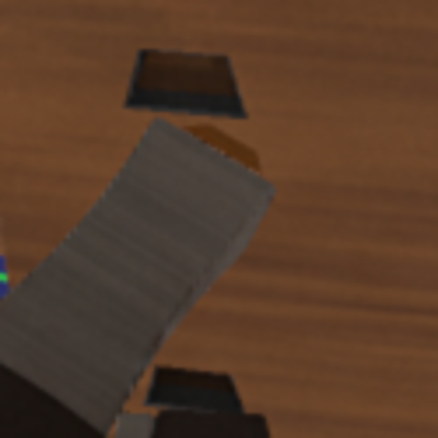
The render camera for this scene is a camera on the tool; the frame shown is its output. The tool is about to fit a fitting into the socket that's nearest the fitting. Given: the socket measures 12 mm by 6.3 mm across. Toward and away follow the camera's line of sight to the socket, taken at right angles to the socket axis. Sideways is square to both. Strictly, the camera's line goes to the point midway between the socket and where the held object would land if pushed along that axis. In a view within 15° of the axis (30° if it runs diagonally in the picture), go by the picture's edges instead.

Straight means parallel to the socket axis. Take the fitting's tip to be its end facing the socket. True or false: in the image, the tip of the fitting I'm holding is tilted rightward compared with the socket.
True

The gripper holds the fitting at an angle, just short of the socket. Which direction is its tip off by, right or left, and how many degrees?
Right, 11 degrees

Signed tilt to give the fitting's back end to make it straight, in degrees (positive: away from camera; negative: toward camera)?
-5°

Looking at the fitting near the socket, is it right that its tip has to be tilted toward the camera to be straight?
No

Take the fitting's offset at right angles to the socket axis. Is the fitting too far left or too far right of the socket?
right

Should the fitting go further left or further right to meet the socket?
left

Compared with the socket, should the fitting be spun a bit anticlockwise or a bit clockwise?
anticlockwise
